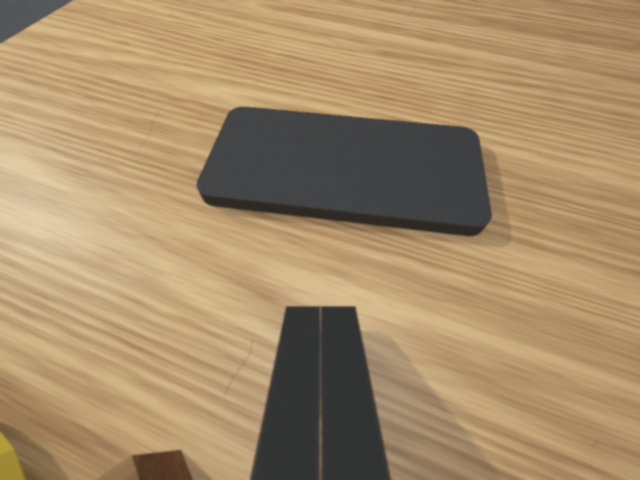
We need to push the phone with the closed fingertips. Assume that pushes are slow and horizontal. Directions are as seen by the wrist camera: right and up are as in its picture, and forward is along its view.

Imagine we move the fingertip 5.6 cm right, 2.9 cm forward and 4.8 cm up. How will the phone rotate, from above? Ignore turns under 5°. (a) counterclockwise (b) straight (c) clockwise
a
